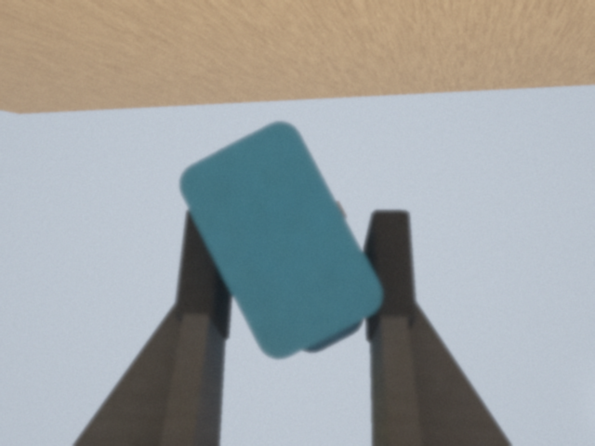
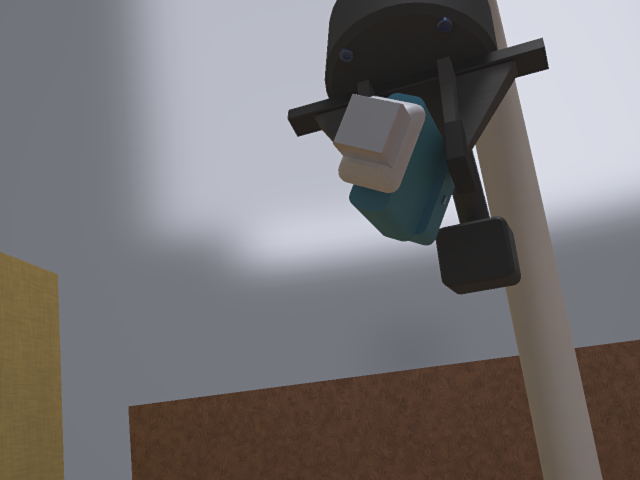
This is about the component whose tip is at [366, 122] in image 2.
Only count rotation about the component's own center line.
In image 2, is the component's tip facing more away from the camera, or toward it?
Toward
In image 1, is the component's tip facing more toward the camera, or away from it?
Away
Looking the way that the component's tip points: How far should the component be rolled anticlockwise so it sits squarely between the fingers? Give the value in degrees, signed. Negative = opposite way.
-28.1
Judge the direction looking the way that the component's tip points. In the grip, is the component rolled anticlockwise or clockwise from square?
Anticlockwise
